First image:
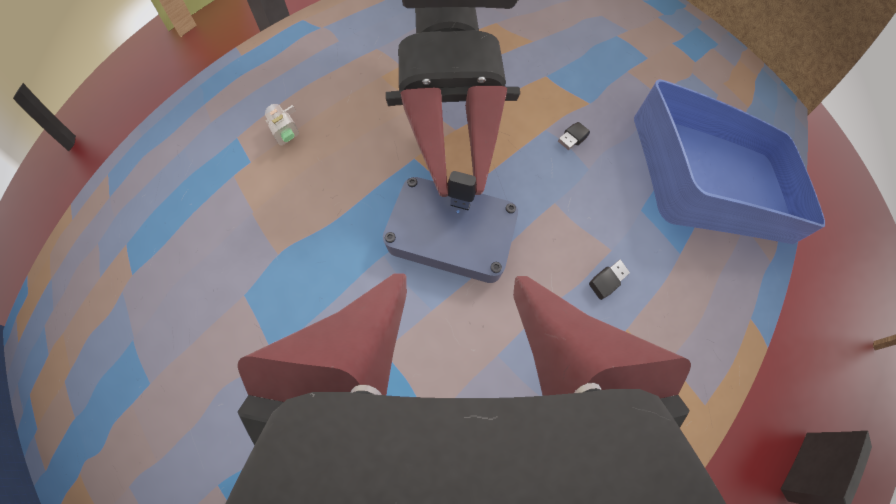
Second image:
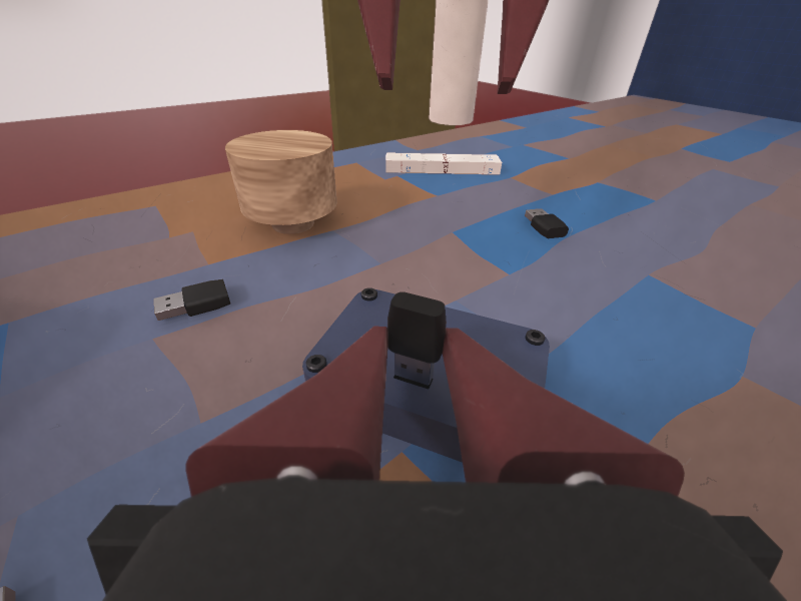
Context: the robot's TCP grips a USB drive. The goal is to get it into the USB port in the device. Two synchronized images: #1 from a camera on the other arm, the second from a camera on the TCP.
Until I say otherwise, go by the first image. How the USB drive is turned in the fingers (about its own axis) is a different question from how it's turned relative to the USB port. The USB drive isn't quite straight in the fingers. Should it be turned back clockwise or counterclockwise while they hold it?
It should be turned back counterclockwise, 21 degrees.
